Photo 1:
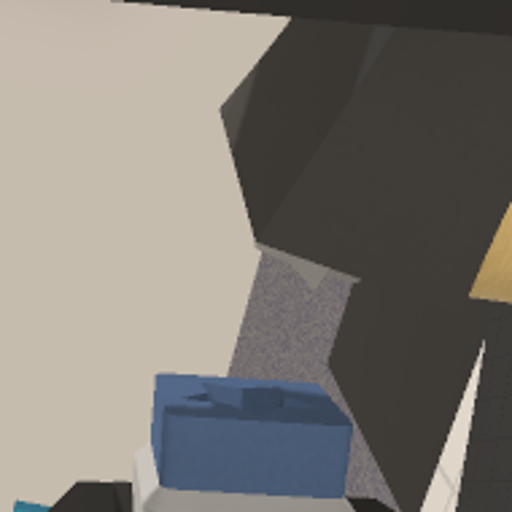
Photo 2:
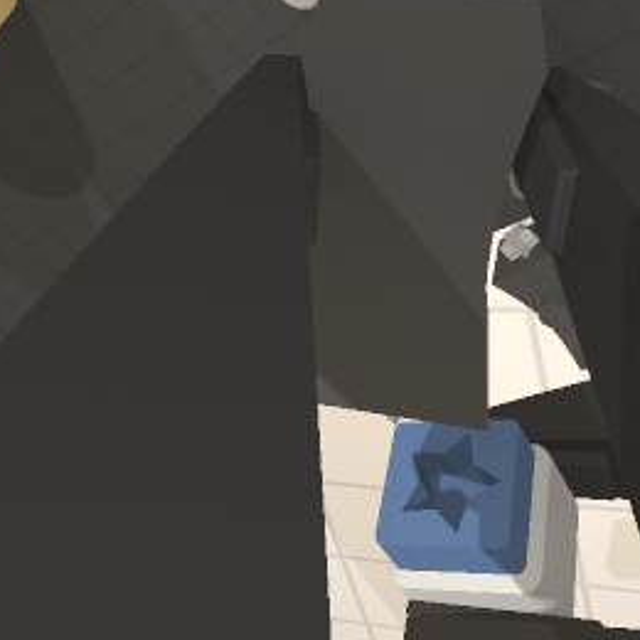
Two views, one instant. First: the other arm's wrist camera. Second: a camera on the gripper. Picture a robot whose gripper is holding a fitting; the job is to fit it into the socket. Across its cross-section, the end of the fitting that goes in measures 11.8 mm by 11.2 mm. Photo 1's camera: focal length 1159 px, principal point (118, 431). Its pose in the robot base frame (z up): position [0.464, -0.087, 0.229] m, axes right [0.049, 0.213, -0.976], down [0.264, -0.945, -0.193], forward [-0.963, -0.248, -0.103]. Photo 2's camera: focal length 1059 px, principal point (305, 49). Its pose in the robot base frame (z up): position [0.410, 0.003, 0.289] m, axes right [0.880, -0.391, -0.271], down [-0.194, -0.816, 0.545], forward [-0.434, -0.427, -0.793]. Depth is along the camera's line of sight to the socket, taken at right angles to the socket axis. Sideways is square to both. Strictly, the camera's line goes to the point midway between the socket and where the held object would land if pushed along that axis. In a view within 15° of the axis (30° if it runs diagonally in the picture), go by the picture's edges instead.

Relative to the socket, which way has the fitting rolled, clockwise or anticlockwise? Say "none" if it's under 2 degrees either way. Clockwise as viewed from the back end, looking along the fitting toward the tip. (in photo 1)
anticlockwise
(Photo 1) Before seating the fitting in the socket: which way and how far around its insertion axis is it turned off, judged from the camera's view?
counterclockwise 8.1°
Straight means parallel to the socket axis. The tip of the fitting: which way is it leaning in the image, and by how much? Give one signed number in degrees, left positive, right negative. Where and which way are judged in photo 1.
22.8°
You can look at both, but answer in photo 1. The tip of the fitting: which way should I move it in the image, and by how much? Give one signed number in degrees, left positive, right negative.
-22.8°
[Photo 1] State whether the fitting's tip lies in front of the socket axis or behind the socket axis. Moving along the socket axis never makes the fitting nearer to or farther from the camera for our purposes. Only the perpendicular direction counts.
behind
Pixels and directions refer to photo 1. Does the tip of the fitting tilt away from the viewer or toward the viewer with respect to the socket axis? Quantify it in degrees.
away, 21.3 degrees
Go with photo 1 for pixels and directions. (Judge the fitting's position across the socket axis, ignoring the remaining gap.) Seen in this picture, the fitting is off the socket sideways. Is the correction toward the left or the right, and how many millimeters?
Toward the left, 4 mm
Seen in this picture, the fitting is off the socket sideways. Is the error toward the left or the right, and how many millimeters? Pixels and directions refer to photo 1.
Toward the right, 4 mm
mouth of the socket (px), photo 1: (248, 397)
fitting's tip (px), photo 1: (302, 255)
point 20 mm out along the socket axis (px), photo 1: (269, 189)
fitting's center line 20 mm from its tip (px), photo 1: (414, 74)
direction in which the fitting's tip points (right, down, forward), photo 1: [-0.40, 0.70, 0.59]
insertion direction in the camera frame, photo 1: [-0.07, 0.96, 0.26]
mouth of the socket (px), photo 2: (447, 480)
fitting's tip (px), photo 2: (385, 392)
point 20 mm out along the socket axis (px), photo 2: (388, 395)
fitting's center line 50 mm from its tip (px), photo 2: (425, 34)
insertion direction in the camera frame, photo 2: [0.43, 0.73, 0.54]
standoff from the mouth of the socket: 14 mm
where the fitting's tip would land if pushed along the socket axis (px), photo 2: (424, 448)
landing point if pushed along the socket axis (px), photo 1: (287, 391)
